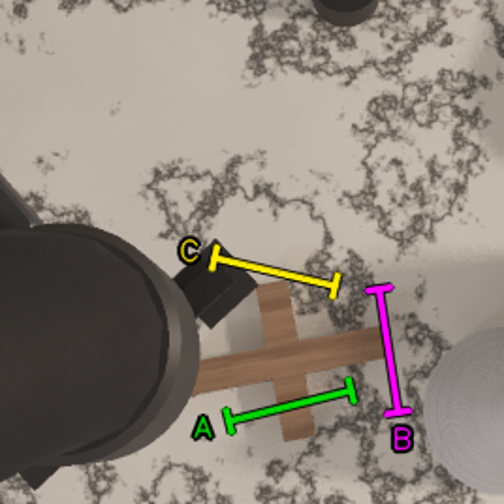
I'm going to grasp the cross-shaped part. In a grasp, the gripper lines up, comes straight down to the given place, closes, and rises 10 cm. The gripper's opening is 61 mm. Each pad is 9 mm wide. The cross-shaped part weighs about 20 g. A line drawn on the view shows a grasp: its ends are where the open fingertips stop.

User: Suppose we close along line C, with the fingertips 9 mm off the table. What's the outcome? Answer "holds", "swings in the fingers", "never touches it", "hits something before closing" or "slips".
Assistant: slips
